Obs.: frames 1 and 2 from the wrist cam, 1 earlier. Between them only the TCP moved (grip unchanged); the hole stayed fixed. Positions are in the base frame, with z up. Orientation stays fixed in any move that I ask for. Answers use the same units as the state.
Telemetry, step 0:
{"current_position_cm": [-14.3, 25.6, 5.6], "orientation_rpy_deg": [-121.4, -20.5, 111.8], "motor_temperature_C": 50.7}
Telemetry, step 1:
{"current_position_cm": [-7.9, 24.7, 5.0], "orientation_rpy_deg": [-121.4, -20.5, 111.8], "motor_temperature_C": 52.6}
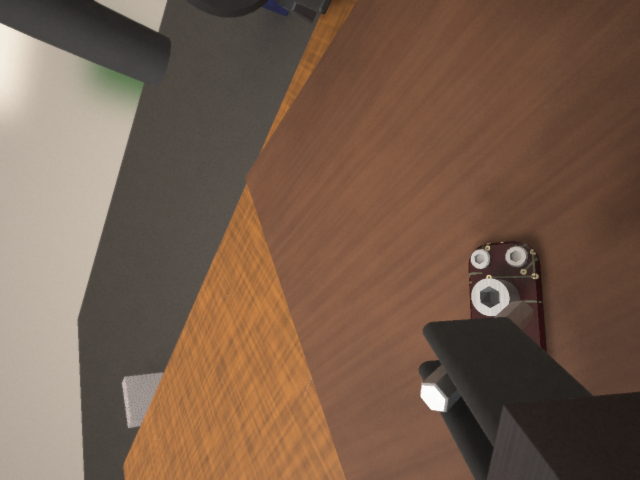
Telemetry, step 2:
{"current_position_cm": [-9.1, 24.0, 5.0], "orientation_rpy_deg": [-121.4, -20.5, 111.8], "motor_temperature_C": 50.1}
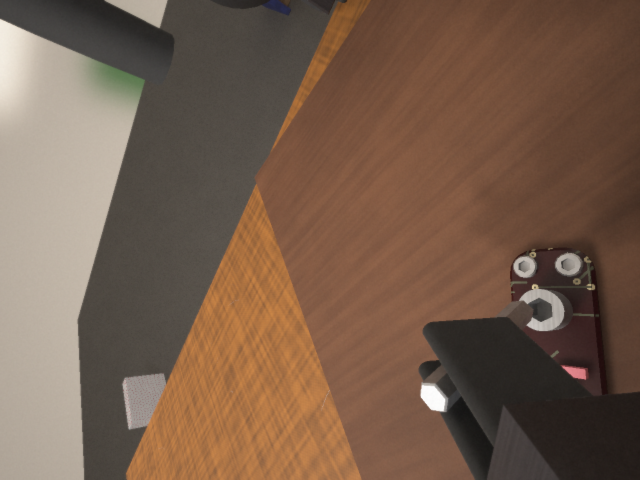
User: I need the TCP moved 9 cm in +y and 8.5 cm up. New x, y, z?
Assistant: [-9.1, 33.0, 13.5]
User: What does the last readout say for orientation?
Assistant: [-121.4, -20.5, 111.8]
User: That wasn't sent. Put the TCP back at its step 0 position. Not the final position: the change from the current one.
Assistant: [-5.2, 1.6, 0.6]
